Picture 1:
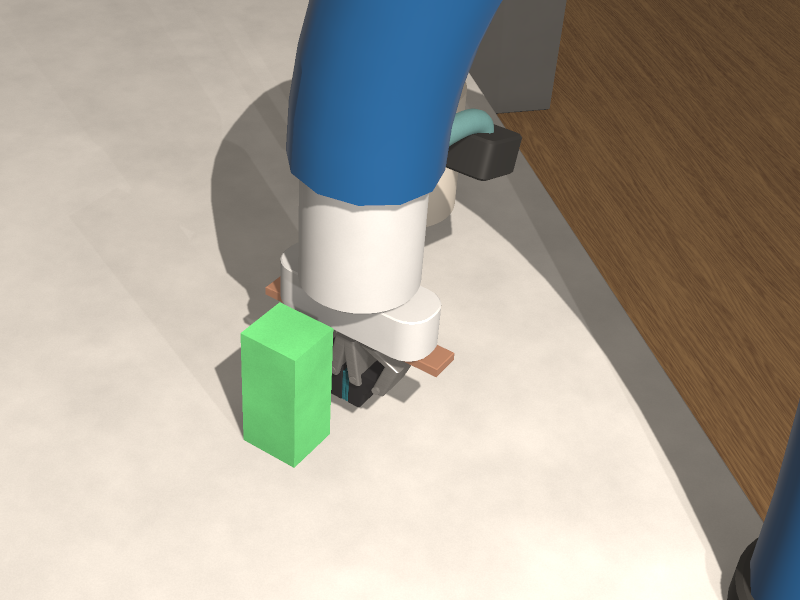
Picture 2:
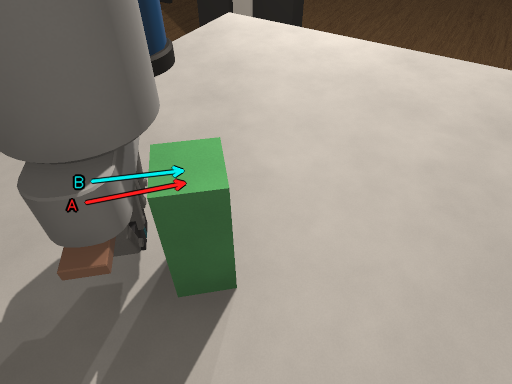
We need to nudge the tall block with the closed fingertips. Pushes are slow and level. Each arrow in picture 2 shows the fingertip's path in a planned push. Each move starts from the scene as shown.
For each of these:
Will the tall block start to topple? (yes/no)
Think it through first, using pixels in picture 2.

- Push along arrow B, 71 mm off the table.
Center of mass: (197, 222)
Path: (92, 181) to (182, 170)
The push is 71 mm up, and the edge of the base is 17 mm past the center of mass.
Tipping takes table friction over about 0.2, and most tables have more.
Answer: yes

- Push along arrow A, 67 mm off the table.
Center of mass: (197, 222)
Path: (86, 202) to (184, 183)
The push is 67 mm up, and the edge of the base is 16 mm past the center of mass.
Tipping takes table friction over about 0.2, and most tables have more.
Answer: yes
